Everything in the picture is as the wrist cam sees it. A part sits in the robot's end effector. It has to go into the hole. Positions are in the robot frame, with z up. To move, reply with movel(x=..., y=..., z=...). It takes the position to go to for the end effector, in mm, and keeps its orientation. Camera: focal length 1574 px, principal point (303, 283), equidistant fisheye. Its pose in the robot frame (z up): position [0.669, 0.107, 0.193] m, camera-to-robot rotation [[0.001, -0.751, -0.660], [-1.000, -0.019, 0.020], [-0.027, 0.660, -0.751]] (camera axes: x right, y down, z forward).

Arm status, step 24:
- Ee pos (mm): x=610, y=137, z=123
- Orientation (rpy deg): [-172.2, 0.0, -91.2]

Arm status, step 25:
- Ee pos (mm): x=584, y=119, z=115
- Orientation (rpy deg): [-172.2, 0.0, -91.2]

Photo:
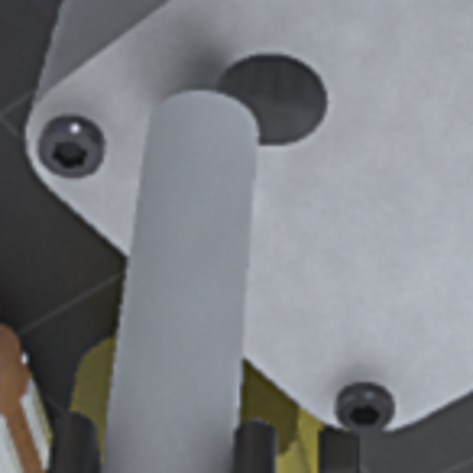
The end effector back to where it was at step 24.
movel(x=610, y=137, z=123)

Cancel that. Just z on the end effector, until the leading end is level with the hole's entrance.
movel(x=584, y=119, z=111)

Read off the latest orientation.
[-172.2, 0.0, -91.2]
